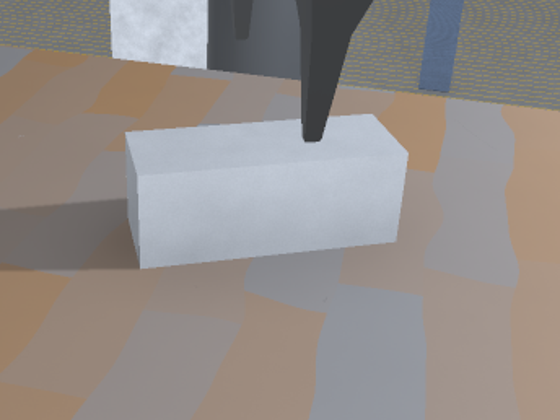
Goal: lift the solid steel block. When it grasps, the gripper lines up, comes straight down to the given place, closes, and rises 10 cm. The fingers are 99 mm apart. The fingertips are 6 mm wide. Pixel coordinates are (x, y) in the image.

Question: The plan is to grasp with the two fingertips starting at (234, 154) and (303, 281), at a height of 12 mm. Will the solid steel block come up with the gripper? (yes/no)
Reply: yes
